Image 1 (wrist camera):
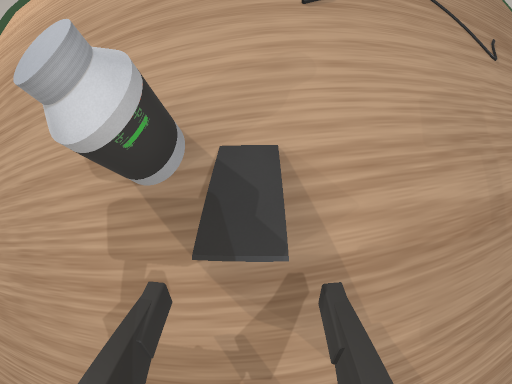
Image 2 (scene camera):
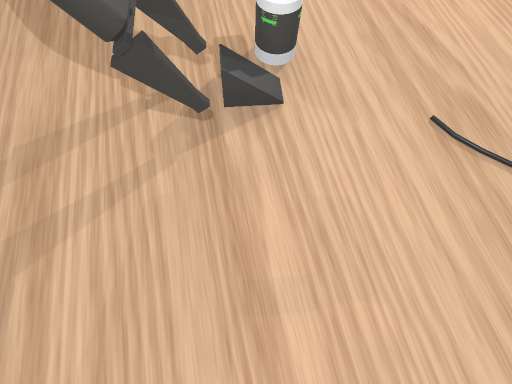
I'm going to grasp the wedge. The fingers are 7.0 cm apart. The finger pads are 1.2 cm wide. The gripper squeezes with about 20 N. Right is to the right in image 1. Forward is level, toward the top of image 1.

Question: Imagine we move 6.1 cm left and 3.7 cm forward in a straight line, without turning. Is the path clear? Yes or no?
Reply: No
